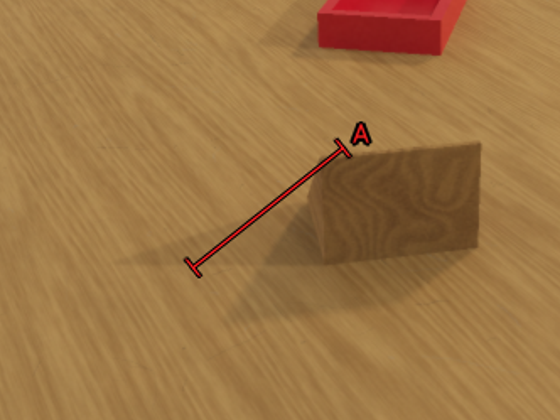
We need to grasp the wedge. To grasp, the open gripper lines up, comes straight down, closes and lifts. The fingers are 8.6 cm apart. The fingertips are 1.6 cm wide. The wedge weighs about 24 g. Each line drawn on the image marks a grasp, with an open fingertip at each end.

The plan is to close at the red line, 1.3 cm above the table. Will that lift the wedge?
No
